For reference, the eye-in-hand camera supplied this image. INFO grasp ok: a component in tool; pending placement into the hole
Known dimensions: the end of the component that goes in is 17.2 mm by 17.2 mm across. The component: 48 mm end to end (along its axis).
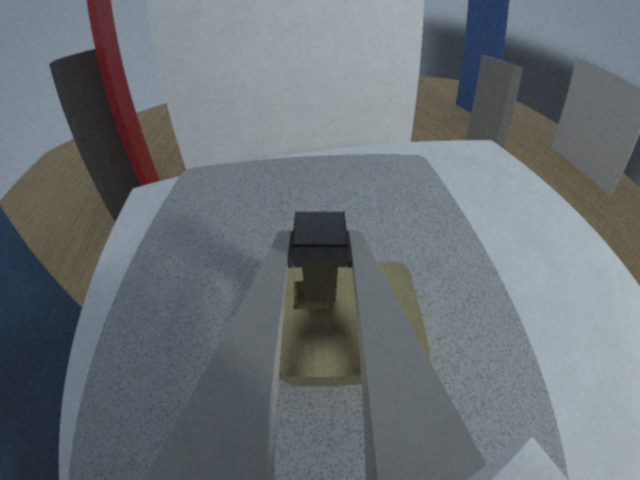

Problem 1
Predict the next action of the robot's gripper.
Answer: Move the component 6.0 mm to the left. Then guide it straight in.
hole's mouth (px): [310, 294]
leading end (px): [320, 289]
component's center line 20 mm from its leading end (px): [320, 267]
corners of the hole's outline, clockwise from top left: [294, 281], [326, 280], [327, 308], [293, 308]
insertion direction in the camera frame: [0.03, 0.71, 0.70]
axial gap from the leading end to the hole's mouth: 5.4 mm
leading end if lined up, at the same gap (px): [310, 289]
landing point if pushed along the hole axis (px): [320, 294]
